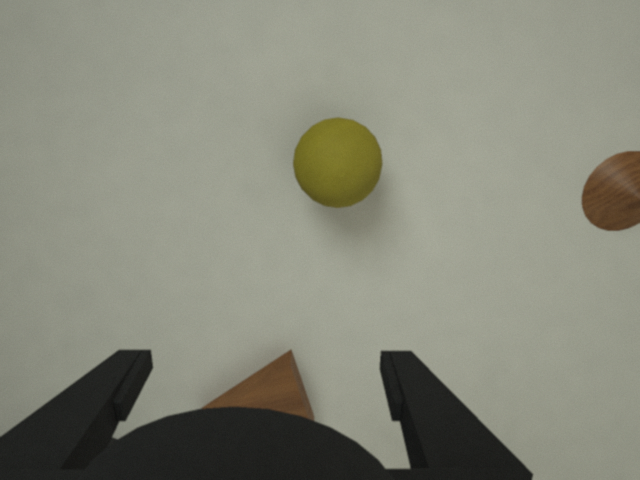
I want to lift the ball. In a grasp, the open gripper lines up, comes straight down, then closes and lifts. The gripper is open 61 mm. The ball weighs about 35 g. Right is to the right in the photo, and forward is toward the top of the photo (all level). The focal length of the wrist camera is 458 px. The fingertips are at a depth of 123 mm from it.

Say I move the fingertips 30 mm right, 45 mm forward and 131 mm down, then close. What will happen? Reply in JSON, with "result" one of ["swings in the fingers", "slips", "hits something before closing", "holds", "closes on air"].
{"result": "slips"}

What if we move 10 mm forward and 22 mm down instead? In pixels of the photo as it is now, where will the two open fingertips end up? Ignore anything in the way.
(172, 287) and (371, 289)

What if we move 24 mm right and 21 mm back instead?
(247, 419) and (458, 419)
